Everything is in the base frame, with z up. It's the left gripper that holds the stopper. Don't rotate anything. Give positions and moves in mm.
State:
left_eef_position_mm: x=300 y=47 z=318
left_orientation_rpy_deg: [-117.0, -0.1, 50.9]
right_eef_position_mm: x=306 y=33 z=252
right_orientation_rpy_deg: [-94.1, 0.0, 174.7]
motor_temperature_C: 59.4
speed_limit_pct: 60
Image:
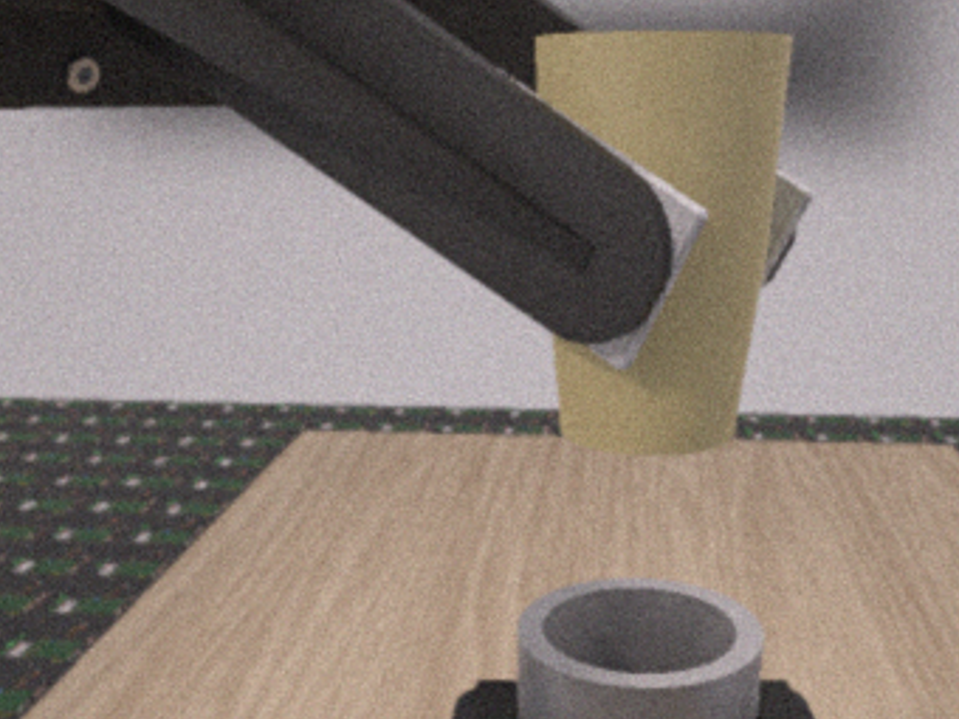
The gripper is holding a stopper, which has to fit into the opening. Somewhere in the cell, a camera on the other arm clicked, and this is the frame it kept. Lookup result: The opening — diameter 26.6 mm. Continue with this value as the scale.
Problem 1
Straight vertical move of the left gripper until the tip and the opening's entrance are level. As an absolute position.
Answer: x=300 y=47 z=290
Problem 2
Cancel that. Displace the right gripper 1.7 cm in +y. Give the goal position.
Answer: x=306 y=50 z=252
